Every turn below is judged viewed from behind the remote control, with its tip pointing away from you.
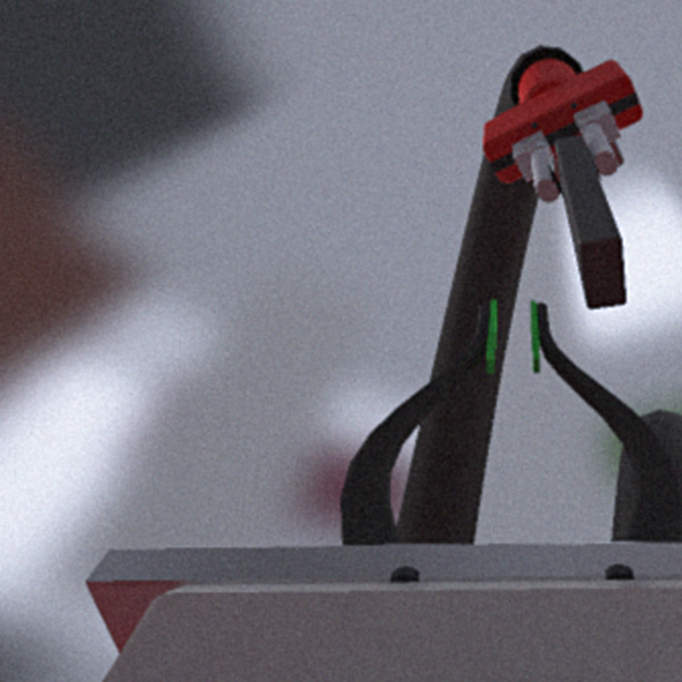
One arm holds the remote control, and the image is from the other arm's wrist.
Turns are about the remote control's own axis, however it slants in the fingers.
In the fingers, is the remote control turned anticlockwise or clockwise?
Anticlockwise
